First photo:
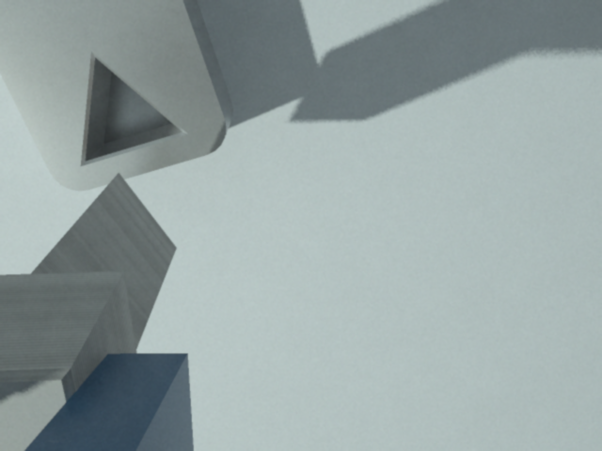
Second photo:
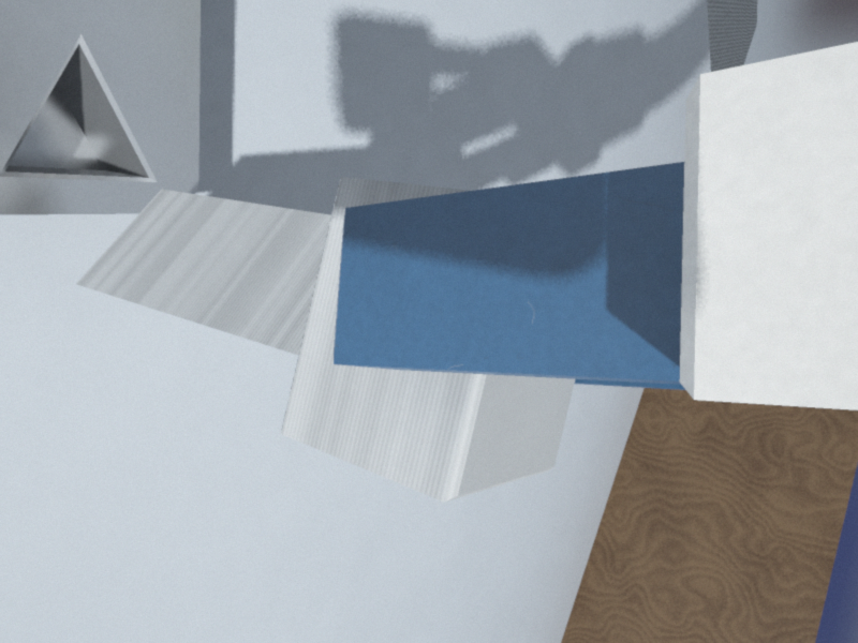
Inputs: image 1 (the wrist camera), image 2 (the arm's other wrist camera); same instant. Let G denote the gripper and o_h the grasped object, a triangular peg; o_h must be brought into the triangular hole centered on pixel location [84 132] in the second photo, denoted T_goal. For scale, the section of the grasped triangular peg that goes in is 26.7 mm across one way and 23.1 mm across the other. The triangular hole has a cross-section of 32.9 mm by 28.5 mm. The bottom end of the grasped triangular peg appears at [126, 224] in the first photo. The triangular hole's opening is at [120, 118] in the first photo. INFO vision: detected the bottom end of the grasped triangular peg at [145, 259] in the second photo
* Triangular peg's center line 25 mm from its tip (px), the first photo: [100, 264]
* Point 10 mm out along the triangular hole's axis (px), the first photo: [111, 126]
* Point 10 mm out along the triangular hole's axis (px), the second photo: [108, 135]
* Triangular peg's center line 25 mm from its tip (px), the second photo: [222, 278]
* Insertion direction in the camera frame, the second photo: [-0.83, -0.22, 0.52]
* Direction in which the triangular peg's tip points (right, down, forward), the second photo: [-0.83, -0.20, 0.51]
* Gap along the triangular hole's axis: 26 mm
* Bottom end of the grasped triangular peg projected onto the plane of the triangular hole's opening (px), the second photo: [81, 240]
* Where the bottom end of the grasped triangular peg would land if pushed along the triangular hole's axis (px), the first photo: [146, 192]

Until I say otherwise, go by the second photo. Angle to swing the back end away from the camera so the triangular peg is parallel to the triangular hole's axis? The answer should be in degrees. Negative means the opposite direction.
-1

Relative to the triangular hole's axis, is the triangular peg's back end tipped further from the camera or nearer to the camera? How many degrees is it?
1 degree further

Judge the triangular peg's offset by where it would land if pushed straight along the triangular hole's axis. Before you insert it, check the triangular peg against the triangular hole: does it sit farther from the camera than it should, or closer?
Farther

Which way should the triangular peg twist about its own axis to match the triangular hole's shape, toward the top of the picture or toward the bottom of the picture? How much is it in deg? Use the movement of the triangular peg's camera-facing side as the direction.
15 degrees down

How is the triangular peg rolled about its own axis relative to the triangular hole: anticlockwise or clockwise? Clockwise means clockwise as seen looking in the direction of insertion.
Clockwise

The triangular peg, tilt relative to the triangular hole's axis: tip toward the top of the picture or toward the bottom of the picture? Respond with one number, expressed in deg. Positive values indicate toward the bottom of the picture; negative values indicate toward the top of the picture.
1

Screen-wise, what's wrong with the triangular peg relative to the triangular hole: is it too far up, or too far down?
It's too far down on the screen.

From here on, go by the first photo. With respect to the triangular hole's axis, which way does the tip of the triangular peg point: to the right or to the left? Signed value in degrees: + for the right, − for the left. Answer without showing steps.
0

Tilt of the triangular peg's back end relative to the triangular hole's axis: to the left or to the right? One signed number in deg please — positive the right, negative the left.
0
